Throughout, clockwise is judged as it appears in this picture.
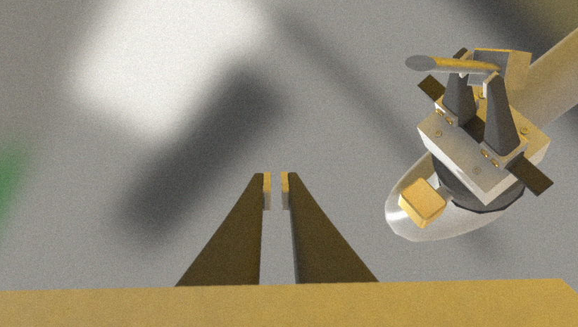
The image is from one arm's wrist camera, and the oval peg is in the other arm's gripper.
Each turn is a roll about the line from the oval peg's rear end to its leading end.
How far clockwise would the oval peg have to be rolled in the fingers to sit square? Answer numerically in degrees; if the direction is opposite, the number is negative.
32
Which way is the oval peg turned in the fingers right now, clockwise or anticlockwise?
Anticlockwise
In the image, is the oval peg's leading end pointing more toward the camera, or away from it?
Toward
